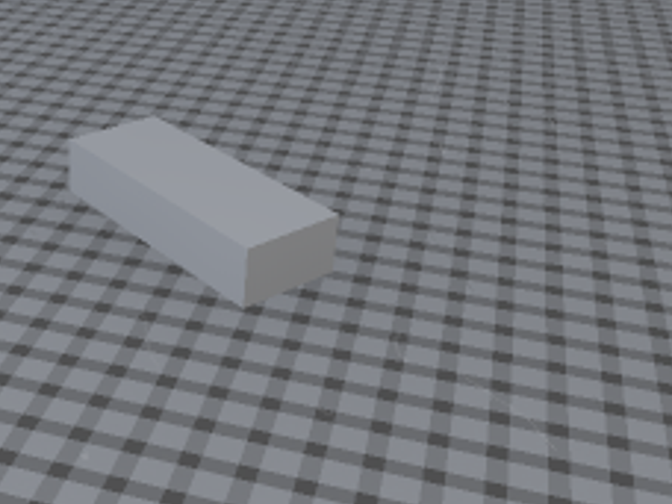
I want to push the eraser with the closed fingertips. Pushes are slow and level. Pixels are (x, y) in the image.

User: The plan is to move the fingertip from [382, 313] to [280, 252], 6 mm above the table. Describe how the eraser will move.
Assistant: It slides along with almost no turn.
